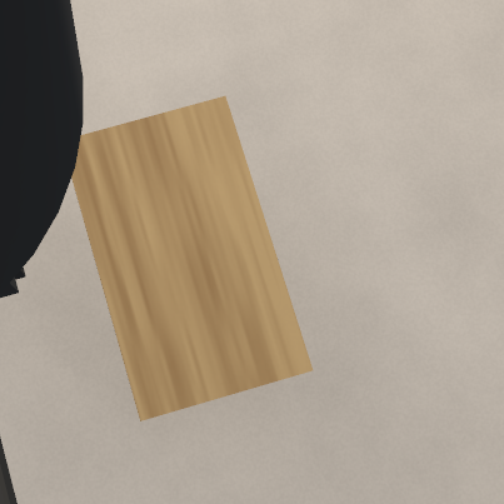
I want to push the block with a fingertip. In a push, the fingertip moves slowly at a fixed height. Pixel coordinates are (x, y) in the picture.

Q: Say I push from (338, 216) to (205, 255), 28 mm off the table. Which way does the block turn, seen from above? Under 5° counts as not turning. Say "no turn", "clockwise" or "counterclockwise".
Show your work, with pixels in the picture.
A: In the picture, it goes mostly left.
The center of mass is at (180, 268). Projected to the push's height, it's at (181, 262).
The push's line passes through the center of mass.
Pushing left, through the center of mass, slides it with almost no turn.
Answer: no turn
